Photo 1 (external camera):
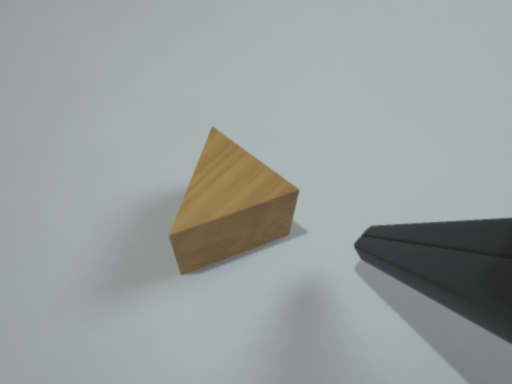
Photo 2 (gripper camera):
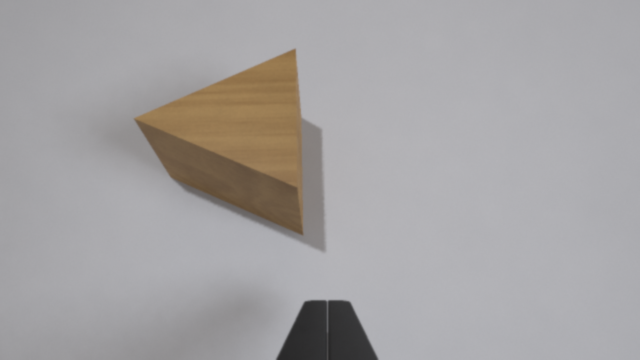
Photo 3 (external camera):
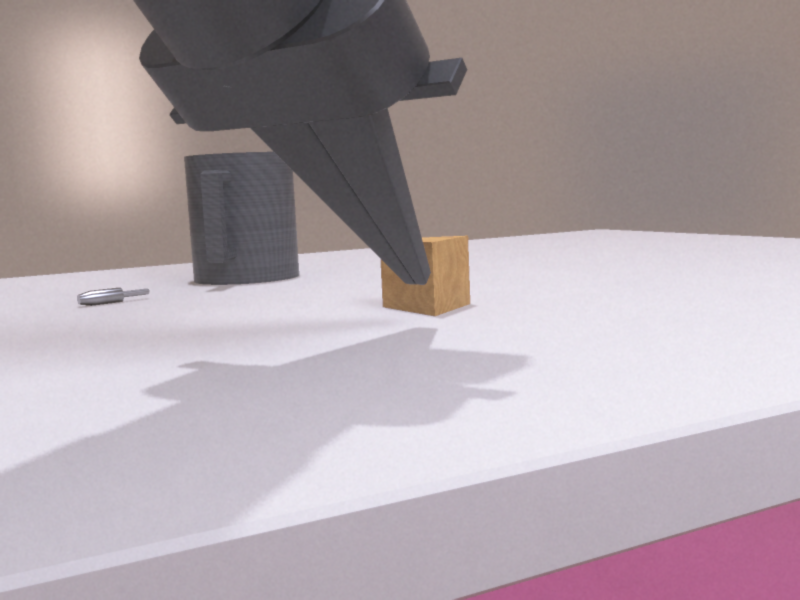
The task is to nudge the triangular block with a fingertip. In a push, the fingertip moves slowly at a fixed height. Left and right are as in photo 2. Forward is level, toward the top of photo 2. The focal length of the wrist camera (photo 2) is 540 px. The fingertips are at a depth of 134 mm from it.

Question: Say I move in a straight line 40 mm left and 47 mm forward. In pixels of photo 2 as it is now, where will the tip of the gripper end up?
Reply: (188, 143)

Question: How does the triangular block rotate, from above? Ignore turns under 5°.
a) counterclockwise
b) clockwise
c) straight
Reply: b
